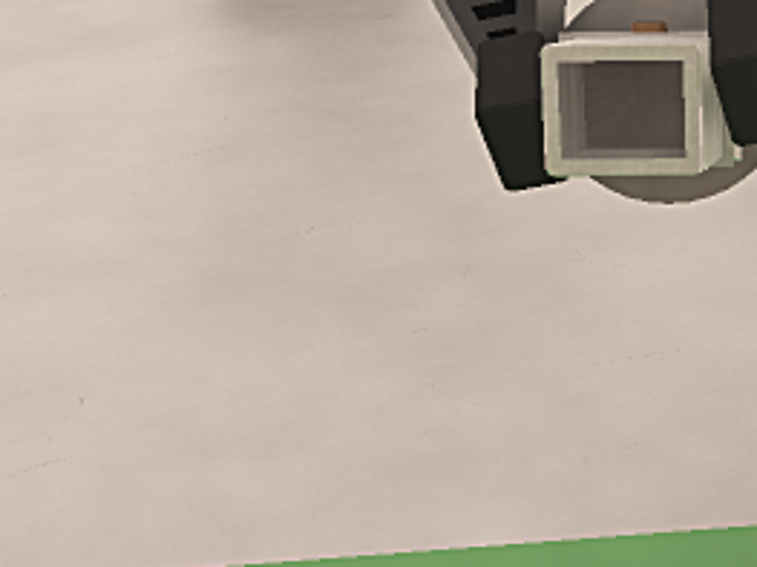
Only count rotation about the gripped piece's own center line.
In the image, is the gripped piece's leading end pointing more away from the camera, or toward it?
toward
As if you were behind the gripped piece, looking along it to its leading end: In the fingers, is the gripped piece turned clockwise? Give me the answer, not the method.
no
